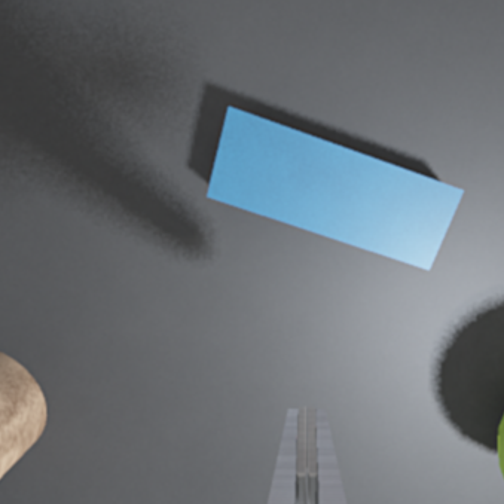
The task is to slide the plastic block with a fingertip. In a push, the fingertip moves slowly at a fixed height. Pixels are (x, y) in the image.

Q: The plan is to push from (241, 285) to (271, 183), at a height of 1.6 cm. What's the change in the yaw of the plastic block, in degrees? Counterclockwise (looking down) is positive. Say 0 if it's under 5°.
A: -20
